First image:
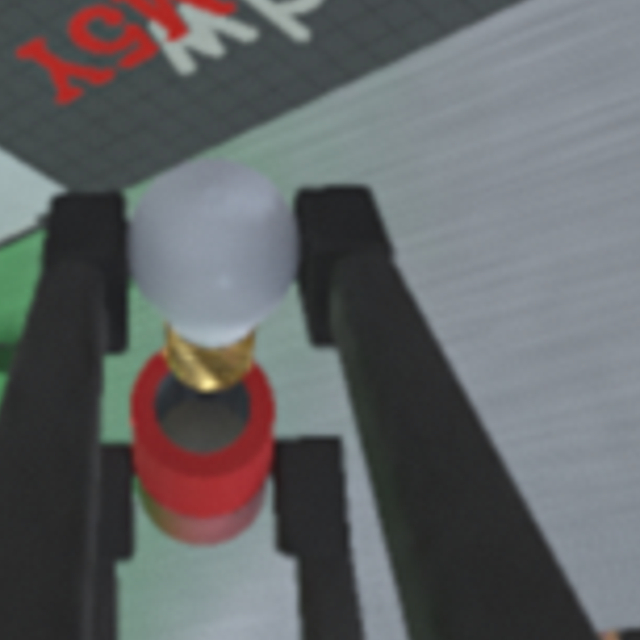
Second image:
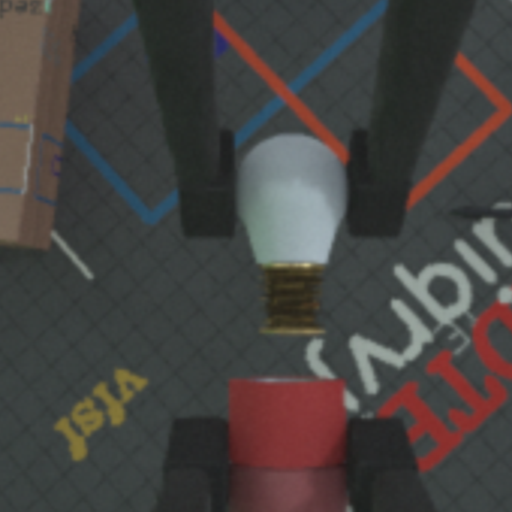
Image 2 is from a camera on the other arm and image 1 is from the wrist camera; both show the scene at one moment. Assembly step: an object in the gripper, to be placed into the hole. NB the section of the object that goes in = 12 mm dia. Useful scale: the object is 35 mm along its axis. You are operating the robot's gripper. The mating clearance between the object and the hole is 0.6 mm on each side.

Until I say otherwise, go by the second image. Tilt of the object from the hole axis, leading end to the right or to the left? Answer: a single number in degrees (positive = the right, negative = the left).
0

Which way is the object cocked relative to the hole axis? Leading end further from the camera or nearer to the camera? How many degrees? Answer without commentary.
0°

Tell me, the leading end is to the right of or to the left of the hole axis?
right

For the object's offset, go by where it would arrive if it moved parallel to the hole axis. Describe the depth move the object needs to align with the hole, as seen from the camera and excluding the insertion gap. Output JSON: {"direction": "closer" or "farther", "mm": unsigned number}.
{"direction": "closer", "mm": 4.0}
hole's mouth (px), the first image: [202, 404]
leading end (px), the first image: [209, 349]
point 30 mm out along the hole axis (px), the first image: [203, 287]
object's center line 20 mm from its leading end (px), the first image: [212, 268]
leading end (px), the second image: [291, 333]
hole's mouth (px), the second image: [286, 379]
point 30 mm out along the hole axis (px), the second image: [285, 203]
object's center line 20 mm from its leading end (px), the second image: [291, 219]
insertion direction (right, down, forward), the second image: [0.00, 0.99, -0.13]
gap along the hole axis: 7.7 mm
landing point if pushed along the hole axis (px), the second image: [292, 378]
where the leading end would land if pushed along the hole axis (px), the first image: [209, 377]
